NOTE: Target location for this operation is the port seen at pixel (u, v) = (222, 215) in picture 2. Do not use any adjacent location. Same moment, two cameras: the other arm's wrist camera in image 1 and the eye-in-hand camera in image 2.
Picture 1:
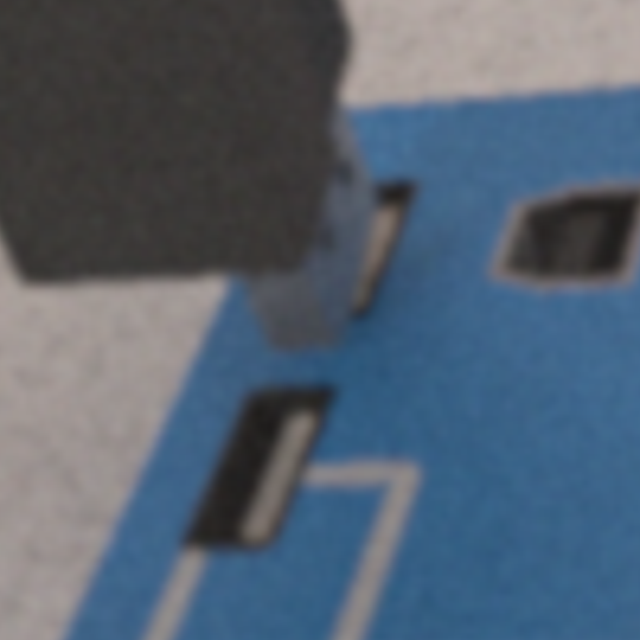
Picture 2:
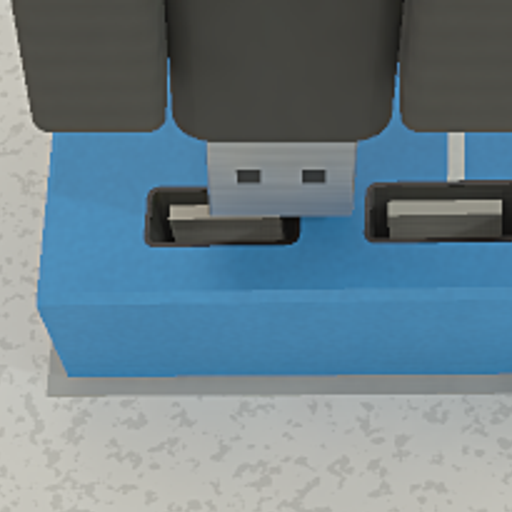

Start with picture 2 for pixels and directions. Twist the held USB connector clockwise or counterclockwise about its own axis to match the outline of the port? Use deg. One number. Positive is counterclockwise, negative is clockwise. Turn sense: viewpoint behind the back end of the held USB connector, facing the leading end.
-3
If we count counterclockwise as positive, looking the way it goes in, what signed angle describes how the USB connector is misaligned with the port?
3°
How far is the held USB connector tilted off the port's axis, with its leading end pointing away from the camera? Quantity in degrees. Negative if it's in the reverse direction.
-2
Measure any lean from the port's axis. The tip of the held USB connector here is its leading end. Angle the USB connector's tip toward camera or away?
away
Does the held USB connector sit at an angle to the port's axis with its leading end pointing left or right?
Left
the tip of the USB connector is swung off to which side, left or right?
left
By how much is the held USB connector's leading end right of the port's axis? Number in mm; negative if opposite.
+5.1
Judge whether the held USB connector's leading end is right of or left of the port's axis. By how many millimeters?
5.1 mm right
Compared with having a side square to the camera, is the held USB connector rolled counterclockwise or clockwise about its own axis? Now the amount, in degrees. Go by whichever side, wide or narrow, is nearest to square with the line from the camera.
1° counterclockwise
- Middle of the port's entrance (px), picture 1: (351, 250)
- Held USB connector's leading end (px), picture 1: (326, 277)
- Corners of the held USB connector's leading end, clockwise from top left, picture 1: (310, 207), (381, 202), (343, 351), (268, 355)
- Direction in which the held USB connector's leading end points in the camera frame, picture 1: [0.21, 0.74, 0.64]
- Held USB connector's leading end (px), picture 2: (280, 195)
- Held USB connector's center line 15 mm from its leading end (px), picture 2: (282, 77)
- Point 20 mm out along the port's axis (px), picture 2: (187, 71)
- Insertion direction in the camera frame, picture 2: [0.11, 0.31, 0.94]
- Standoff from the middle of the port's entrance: 2.1 mm
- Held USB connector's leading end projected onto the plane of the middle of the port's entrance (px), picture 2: (283, 209)
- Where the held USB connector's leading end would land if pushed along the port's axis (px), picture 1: (336, 305)
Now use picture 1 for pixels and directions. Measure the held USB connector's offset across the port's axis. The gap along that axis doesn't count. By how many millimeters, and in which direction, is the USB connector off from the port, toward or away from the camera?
4.8 mm toward the camera
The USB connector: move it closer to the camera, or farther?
Farther
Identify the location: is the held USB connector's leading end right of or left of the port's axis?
Left
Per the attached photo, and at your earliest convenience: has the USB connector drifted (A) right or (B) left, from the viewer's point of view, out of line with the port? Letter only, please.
B
